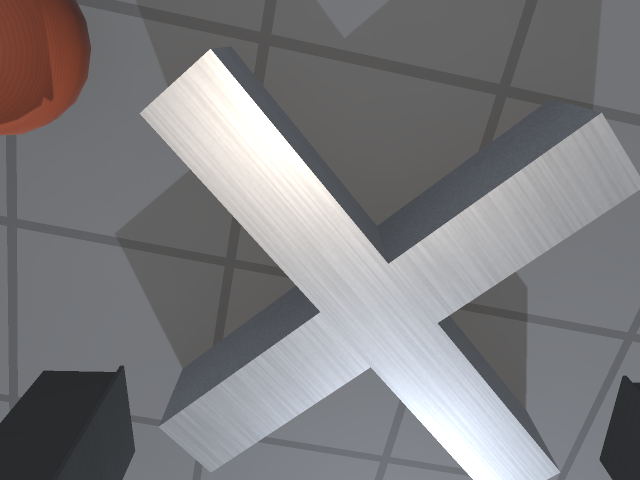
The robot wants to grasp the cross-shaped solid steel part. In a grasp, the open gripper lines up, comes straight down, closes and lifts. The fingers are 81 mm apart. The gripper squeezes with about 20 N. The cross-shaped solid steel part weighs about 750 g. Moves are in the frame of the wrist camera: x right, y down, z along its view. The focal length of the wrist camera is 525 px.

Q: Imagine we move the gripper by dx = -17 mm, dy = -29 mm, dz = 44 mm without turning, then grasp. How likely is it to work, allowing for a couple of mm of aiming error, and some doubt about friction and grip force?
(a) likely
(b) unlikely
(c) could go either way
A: b
